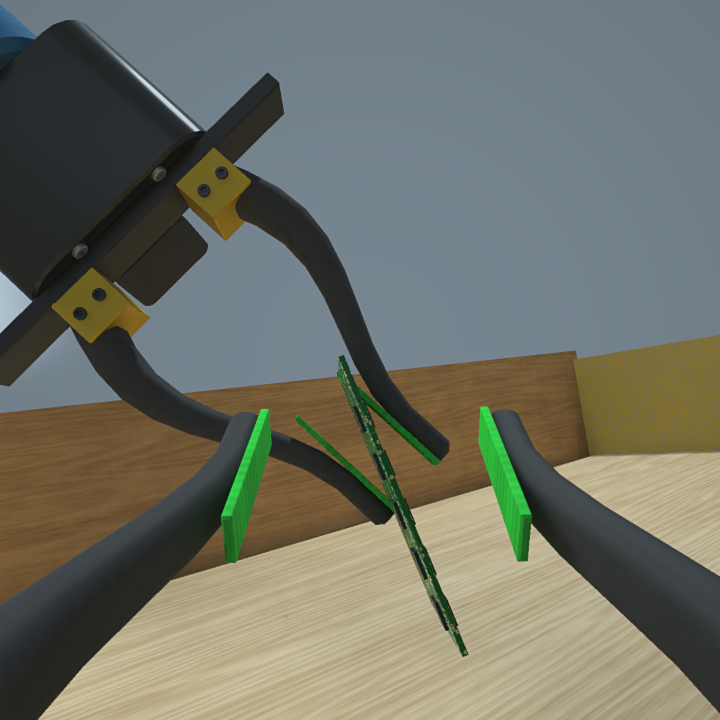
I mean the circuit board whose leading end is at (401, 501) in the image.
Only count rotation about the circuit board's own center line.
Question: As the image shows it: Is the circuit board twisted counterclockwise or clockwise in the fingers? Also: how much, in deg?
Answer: clockwise, 25 deg
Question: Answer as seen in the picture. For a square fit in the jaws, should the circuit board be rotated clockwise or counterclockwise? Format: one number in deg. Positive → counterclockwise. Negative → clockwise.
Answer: 25
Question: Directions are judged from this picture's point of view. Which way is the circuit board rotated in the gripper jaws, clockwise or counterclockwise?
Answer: clockwise
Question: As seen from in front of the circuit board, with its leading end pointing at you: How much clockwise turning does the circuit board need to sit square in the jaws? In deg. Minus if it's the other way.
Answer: -25
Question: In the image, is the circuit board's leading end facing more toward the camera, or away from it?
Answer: toward
